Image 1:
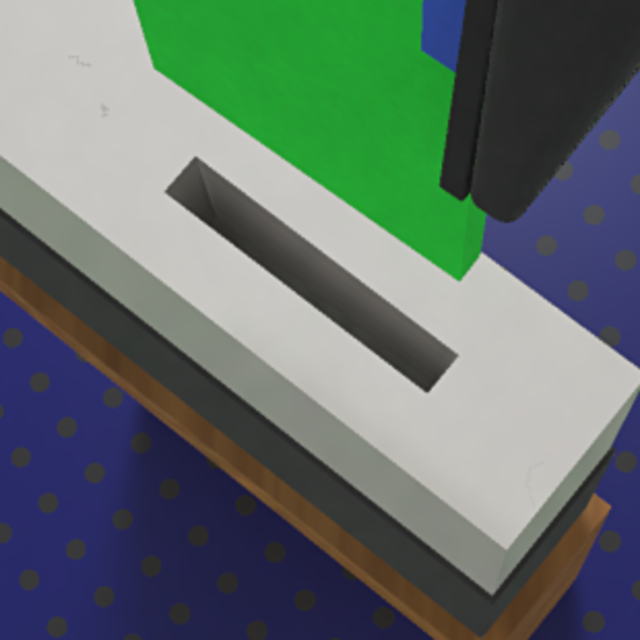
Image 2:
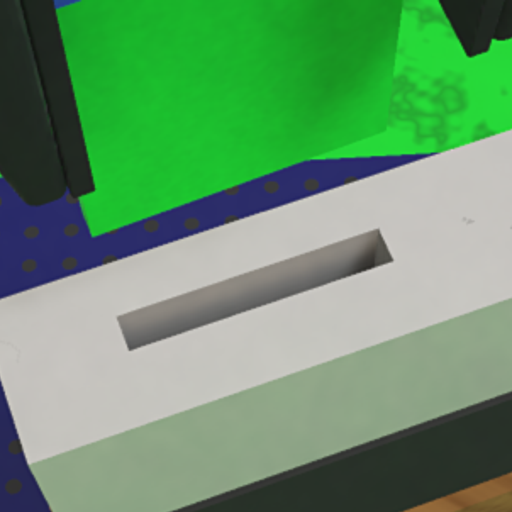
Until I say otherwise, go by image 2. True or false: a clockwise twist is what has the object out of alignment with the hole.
False

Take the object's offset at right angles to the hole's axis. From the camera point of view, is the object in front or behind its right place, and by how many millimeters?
In front, 1.4 mm

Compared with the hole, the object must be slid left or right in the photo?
Right

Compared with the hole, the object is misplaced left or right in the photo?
Left
